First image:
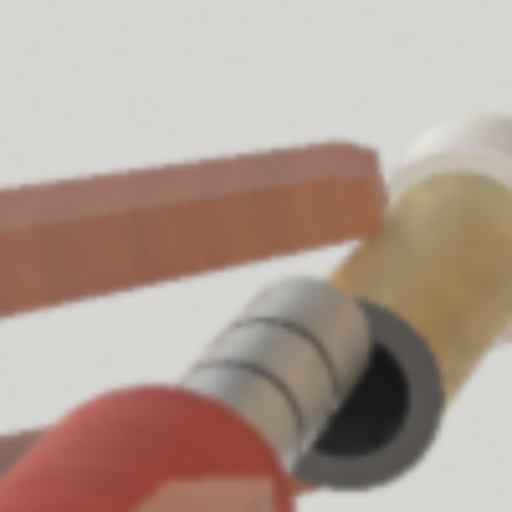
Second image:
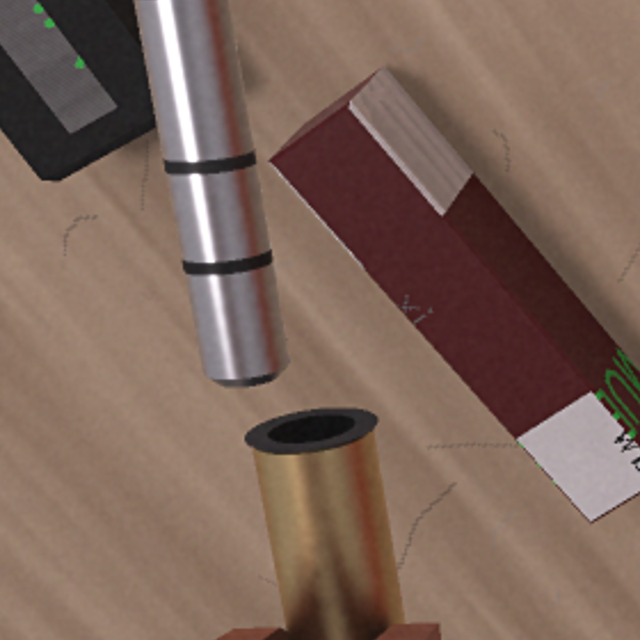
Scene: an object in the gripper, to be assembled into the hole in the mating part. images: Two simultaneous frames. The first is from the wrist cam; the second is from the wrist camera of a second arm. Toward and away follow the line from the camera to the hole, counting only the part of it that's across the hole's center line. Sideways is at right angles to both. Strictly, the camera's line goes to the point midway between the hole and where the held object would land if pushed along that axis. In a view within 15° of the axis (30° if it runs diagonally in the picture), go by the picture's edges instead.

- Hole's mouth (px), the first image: [344, 394]
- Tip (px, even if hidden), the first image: [308, 335]
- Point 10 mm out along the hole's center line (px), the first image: [298, 451]
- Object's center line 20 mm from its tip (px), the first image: [213, 451]
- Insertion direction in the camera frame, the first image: [0.01, -0.20, 0.98]
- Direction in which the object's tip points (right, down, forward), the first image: [-0.01, -0.20, 0.98]
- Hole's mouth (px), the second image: [312, 429]
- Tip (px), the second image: [248, 379]
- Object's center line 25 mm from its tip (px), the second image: [190, 50]
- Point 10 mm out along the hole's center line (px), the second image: [290, 305]
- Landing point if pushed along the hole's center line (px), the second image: [258, 431]
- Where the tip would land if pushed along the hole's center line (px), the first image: [327, 313]
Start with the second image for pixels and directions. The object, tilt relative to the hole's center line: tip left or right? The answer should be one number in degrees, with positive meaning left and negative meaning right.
0.5
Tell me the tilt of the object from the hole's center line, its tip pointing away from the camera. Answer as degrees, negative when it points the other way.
-0.9
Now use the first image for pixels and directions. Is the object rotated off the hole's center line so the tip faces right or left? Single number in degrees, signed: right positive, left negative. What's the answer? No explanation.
-1.1
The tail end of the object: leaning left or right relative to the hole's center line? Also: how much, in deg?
Right, 1.1°
